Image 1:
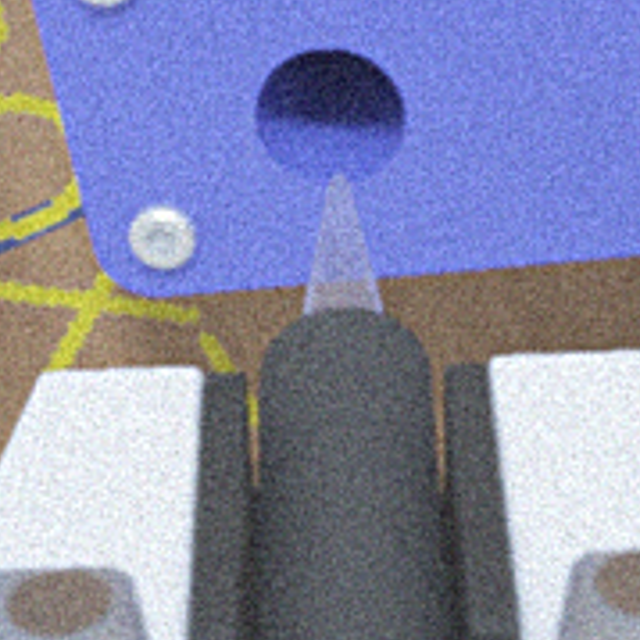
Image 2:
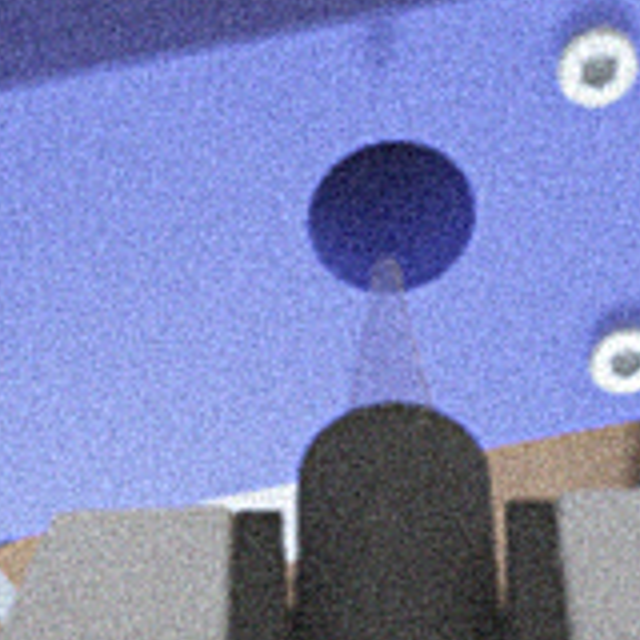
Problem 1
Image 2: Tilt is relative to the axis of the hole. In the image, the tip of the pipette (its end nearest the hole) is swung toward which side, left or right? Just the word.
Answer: right

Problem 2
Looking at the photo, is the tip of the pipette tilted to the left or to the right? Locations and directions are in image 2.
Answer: To the right.

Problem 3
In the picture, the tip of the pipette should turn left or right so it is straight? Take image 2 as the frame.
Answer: left

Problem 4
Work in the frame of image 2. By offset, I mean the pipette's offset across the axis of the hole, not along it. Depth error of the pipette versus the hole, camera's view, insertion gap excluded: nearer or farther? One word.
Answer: nearer

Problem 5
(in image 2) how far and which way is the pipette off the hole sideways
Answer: 1.0 mm left

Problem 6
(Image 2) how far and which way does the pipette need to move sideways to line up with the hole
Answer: 1.0 mm right
